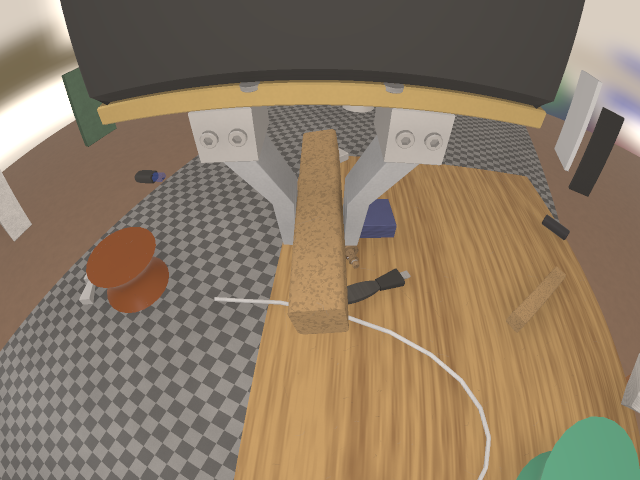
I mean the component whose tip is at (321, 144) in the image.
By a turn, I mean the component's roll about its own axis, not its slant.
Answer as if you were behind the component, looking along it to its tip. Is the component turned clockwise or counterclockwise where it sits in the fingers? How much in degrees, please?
counterclockwise, 9.7°
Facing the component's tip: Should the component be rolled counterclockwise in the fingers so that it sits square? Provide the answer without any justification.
yes
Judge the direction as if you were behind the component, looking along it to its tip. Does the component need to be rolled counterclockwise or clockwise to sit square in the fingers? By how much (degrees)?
clockwise, 9.7°
